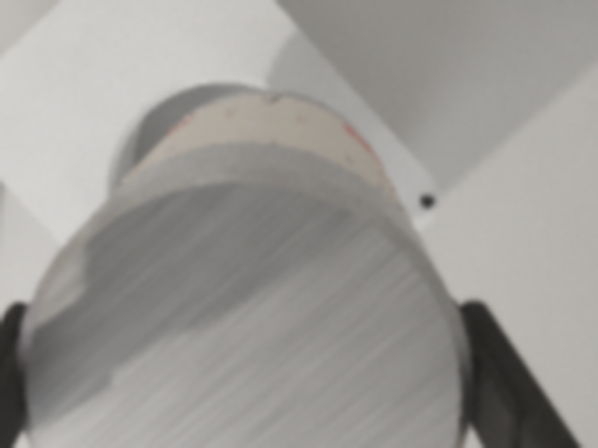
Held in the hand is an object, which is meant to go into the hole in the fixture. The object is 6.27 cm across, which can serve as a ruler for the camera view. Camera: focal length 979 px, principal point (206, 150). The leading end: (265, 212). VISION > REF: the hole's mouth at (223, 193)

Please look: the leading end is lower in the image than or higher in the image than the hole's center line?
higher
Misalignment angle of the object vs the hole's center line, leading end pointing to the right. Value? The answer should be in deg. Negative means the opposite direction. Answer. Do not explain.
+3
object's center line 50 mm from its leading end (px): (257, 264)
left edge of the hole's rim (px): (113, 192)
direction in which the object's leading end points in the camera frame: [0.09, -0.15, 0.98]
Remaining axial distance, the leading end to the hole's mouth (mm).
Hard to tell from nearly end-on: roughly 18 to 47 mm. A look from the side would help.
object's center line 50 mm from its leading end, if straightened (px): (271, 265)
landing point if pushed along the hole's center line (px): (262, 186)
